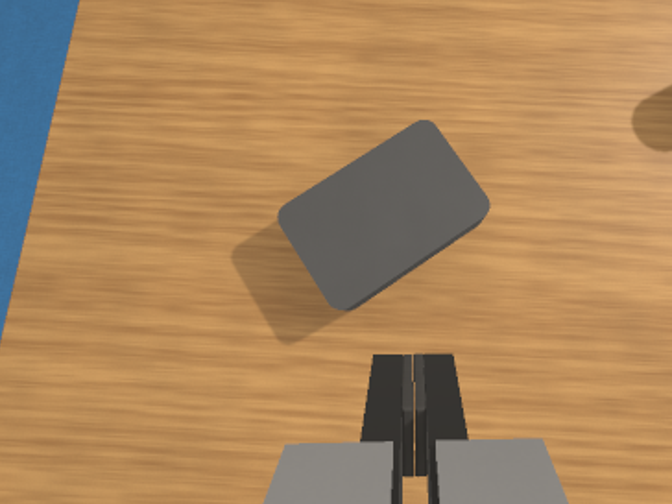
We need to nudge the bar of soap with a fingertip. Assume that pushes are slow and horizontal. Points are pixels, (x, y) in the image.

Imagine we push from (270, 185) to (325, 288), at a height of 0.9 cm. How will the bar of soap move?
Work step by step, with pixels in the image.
In the image, it goes mostly down.
The center of mass is at (385, 216).
The push's line passes left of the center of mass.
Pushing down, left of the center of mass, turns it counterclockwise.
Answer: It slides, and turns counterclockwise by about 40° (seen from above).
